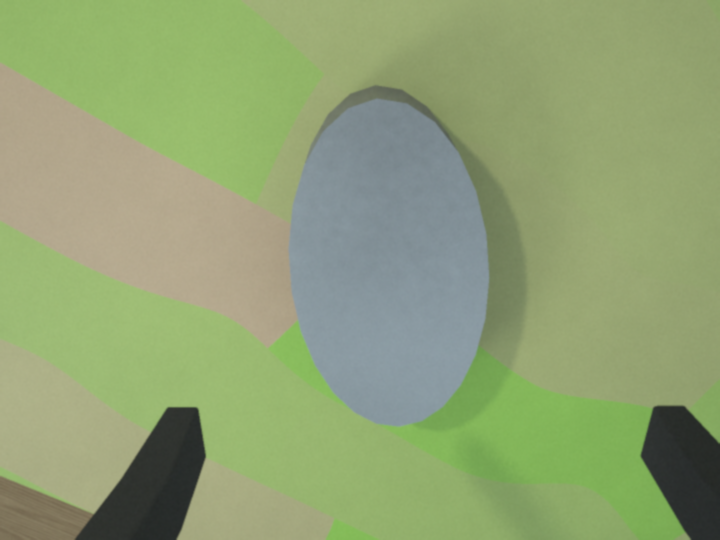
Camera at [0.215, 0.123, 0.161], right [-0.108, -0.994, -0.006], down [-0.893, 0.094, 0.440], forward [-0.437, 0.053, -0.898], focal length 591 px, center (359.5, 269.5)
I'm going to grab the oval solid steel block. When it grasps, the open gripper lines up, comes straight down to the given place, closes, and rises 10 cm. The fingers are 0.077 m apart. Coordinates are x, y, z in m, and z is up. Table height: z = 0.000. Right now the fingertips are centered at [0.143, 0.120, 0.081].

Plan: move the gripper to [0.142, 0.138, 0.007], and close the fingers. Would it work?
No.

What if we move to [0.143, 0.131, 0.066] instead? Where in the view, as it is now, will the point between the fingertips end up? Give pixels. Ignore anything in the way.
[359, 385]

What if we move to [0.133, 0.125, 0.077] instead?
[397, 461]

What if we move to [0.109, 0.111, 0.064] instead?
[464, 498]
